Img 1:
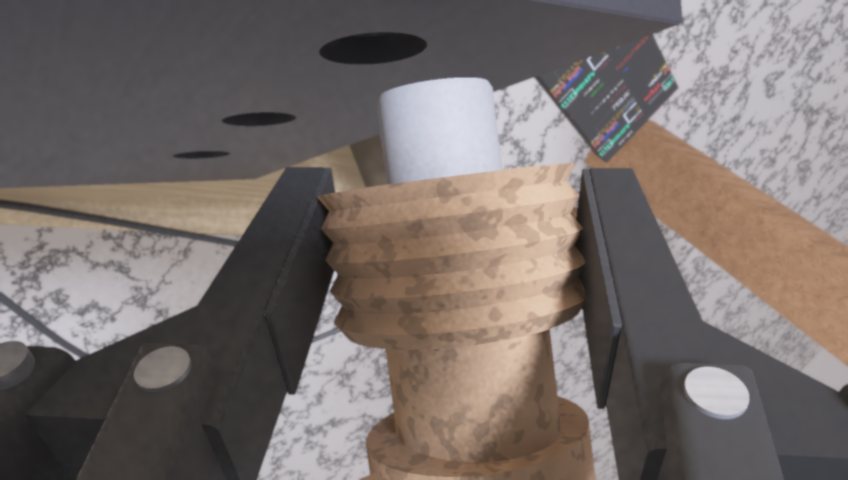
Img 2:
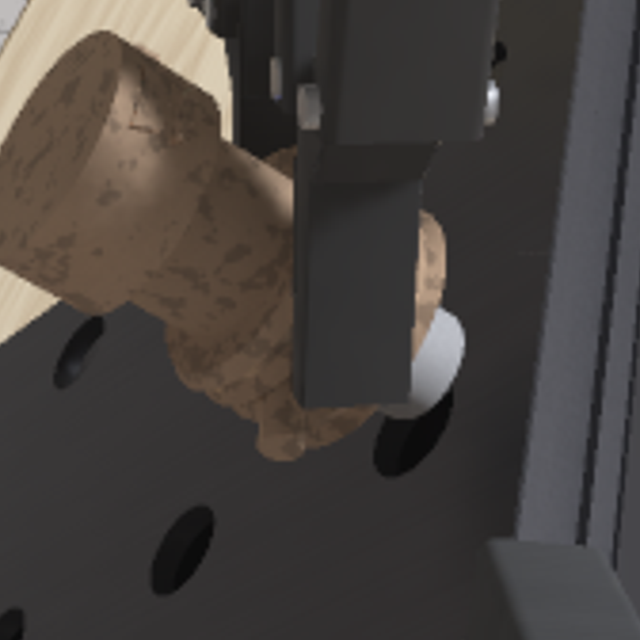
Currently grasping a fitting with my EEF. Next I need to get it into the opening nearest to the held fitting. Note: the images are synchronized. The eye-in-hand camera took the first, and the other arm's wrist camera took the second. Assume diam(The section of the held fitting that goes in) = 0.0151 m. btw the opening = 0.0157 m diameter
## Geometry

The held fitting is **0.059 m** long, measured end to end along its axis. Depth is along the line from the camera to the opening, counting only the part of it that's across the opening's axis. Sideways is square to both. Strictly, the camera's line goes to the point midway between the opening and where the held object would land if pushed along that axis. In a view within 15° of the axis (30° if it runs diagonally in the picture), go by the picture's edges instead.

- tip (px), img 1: (433, 90)
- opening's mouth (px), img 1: (373, 49)
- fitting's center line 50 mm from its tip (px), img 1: (480, 464)
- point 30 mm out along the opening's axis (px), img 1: (392, 255)
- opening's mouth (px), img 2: (412, 426)
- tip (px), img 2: (425, 368)
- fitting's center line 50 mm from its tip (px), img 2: (107, 180)
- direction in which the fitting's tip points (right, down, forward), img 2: [0.78, 0.39, 0.49]
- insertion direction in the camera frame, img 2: [0.76, 0.45, 0.48]
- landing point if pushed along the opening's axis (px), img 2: (474, 401)
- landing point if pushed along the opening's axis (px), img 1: (427, 23)
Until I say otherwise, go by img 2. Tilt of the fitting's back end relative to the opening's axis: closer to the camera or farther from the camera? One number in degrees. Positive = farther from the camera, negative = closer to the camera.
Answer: -1.4
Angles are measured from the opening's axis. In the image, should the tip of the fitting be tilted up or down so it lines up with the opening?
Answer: down
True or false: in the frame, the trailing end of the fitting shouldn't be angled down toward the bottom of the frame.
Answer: True
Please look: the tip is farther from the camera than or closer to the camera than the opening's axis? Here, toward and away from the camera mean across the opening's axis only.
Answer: closer
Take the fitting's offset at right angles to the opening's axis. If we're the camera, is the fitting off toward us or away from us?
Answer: toward us
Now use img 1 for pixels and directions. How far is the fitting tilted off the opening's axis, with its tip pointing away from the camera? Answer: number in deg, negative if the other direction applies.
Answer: -2.5
